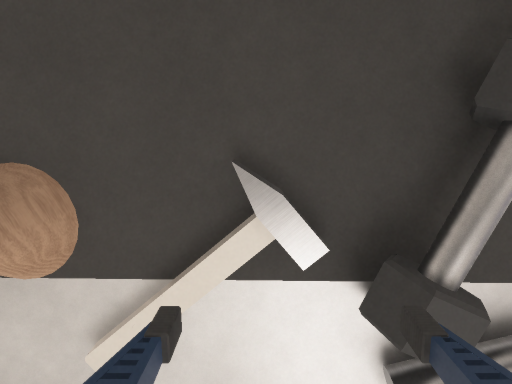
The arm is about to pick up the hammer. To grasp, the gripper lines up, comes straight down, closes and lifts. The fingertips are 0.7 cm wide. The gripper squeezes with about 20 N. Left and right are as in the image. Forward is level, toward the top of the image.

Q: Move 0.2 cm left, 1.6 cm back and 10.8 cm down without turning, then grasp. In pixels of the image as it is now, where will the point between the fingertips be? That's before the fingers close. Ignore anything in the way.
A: (272, 253)

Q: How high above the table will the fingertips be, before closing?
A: 1.0 cm

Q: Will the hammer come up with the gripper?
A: No

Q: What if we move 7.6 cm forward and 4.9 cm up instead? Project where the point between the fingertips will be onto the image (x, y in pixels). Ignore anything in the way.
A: (323, 66)

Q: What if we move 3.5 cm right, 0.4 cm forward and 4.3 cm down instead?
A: (356, 261)

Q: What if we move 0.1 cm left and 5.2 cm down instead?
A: (279, 262)

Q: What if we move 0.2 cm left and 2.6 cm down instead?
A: (279, 285)
